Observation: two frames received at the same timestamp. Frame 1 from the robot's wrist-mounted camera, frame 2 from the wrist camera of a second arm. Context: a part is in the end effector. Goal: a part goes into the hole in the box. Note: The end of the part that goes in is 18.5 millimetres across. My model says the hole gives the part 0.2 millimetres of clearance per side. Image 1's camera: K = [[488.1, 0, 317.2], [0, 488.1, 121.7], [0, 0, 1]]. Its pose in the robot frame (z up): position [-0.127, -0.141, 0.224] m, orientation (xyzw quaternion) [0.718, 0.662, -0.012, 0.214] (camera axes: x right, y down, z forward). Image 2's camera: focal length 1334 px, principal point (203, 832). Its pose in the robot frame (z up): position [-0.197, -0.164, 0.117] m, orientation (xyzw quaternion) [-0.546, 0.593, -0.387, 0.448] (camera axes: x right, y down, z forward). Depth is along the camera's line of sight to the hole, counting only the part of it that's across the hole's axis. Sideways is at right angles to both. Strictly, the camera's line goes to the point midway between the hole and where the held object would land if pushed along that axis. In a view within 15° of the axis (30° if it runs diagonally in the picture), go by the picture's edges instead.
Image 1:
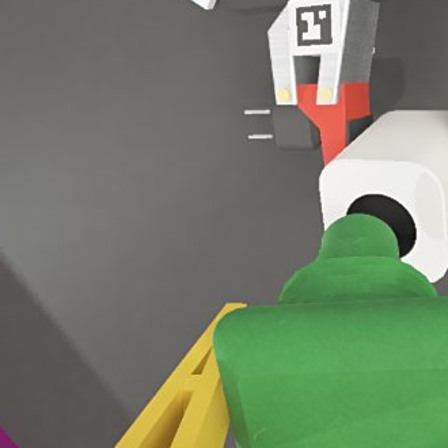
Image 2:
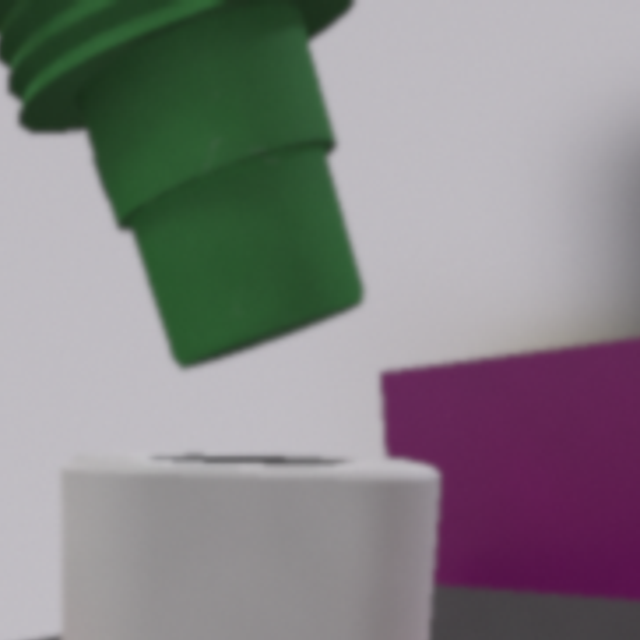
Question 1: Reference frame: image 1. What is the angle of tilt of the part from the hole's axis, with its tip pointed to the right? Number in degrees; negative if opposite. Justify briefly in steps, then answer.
Tip at (359, 246)
50 mm back along its center line: (356, 434)
If it were straight, that would be at (245, 410)
The difference has a component of 104.7 px to the right
At about 7.01 px/mm, that's 104.7 / 7.01 = 14.9 mm
Its back end leans asin(14.9 / 50) = 17° that way, so its tip points to the left
Answer: -17

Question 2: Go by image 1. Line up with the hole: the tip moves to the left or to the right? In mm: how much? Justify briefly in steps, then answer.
Tip at (359, 246), hole at (379, 227)
Gap along the axis ≈ 10.9 mm
Pushed straight in, it lands at (373, 224)
Its miss has a component of 6.7 px to the left
Scale that way ≈ 3.93 px/mm
Offset = 6.7 / 3.93 = 1.7 mm
Answer: right, 1.7 mm

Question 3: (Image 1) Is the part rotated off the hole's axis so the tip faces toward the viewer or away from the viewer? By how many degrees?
away, 10 degrees
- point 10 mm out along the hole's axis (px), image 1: (367, 247)
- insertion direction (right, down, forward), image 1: [0.42, -0.29, 0.86]
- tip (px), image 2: (271, 336)
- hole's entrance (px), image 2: (249, 459)
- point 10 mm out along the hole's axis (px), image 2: (253, 347)
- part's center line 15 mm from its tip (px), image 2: (219, 166)
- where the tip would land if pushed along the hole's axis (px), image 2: (266, 460)
